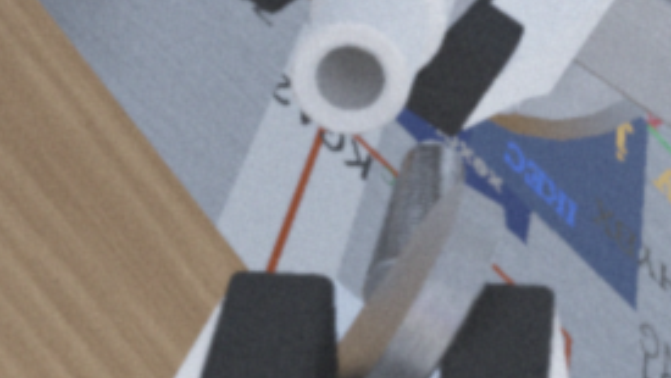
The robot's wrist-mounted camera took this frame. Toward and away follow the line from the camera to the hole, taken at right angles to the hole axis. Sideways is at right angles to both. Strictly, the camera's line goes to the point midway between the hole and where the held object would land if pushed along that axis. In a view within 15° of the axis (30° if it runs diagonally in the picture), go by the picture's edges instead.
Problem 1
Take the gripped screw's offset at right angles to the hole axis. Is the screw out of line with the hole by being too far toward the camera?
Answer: No

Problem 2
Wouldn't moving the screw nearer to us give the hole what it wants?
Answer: Yes

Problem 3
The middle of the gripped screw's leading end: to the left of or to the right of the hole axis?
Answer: Right
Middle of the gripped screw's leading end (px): [433, 169]
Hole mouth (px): [349, 80]
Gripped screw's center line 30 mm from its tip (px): [389, 334]
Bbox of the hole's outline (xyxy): [314, 47, 383, 113]
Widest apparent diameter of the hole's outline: 71 px
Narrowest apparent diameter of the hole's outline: 65 px
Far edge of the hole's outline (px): [338, 111]
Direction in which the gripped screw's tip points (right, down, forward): [0.00, -0.27, 0.96]
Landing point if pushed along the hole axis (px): [436, 158]
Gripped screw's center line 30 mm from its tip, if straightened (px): [389, 334]
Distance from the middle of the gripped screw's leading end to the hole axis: 10.8 mm
